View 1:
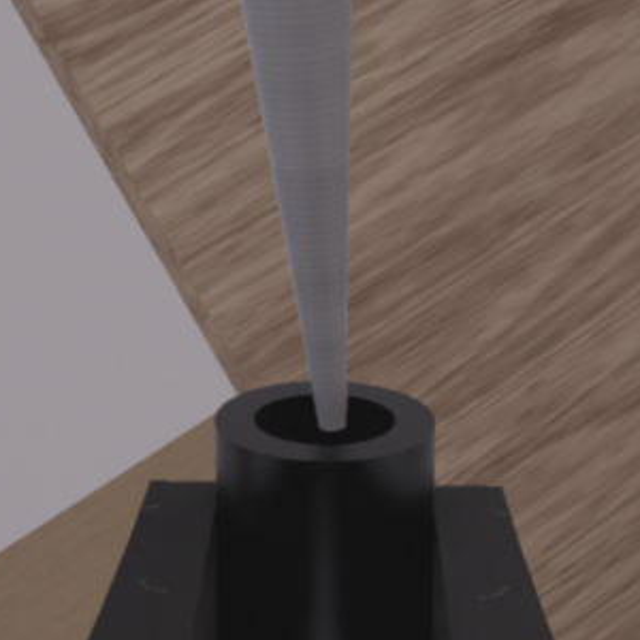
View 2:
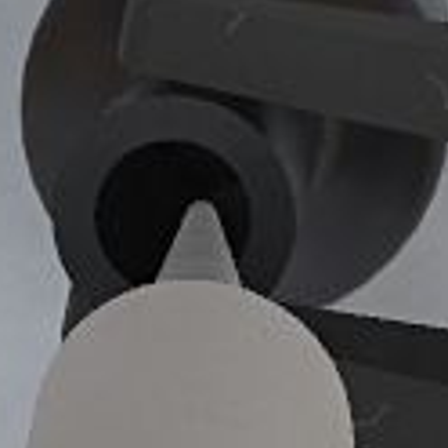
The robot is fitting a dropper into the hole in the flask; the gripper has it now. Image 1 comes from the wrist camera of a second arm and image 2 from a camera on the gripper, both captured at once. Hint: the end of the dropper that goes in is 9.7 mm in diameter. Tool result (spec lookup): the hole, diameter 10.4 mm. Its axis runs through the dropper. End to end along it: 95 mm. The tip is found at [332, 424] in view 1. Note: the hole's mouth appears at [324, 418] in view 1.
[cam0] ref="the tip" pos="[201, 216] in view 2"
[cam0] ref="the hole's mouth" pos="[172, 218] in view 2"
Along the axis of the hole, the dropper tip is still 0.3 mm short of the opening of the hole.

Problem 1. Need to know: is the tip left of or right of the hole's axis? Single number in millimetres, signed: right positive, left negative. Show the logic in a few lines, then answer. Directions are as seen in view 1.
Tip at [332, 424], hole at [324, 418]
Gap along the axis ≈ 0.3 mm
Pushed straight in, it lands at [332, 428]
Its miss has a component of 8.0 px right
Scale that way ≈ 13.73 px/mm
Offset = 8.0 / 13.73 = 0.6 mm
Answer: 0.6

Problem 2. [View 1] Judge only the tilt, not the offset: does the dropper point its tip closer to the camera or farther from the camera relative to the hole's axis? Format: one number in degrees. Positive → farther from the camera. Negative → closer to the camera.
5

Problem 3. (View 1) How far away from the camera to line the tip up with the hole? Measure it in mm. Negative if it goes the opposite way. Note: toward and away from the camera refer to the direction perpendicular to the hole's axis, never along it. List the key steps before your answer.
Tip at [332, 424], hole at [324, 418]
Gap along the axis ≈ 0.3 mm
Pushed straight in, it lands at [332, 428]
Its miss has a component of 9.4 px closer to the camera
Scale that way ≈ 5.03 px/mm
Offset = 9.4 / 5.03 = 1.9 mm
Answer: 1.9
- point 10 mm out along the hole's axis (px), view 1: [324, 287]
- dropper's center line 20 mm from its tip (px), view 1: [310, 162]
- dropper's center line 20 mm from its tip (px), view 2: [197, 299]
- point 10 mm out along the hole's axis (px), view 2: [158, 242]
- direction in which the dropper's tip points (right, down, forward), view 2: [0.09, -0.16, 0.98]
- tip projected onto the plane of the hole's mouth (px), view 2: [202, 215]

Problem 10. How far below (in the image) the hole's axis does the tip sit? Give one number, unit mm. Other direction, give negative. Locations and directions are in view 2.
-0.2

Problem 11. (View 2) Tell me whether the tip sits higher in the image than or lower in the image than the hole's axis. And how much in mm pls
0.2 mm higher

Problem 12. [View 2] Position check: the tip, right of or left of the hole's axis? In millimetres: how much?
1.9 mm right

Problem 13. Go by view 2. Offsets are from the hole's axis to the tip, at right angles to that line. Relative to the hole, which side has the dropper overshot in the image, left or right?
Right
